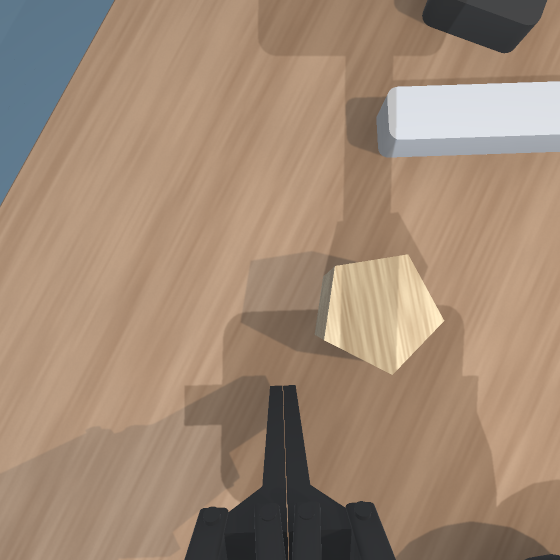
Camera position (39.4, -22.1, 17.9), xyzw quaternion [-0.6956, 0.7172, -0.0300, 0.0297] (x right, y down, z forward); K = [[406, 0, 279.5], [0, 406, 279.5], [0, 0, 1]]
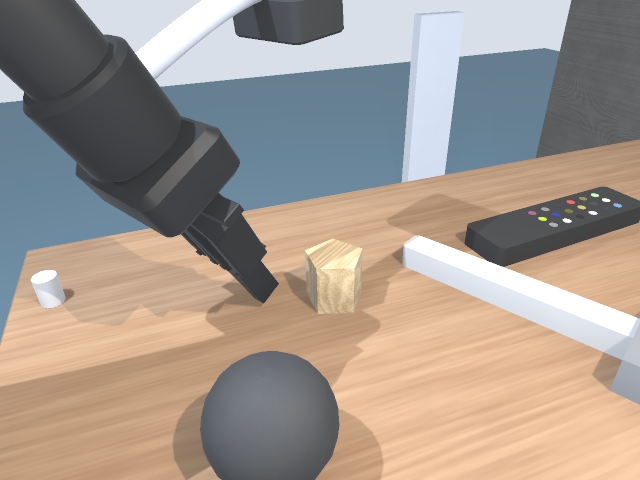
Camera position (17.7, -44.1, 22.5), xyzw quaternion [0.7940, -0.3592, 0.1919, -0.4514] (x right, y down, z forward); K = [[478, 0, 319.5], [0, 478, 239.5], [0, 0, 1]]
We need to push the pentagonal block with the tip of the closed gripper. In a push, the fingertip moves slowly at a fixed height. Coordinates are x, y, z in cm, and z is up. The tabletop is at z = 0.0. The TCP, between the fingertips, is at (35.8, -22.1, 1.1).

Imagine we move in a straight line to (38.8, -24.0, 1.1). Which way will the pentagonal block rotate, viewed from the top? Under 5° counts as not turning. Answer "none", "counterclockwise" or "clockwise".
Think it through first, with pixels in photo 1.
The push goes from (283, 404) to (328, 326).
In photo 1, it goes mostly up.
The center of mass is at (368, 311). Projected to the push's height, it's at (363, 311).
The push's line passes left of the center of mass.
Pushing up, left of the center of mass, turns it clockwise.
Answer: clockwise
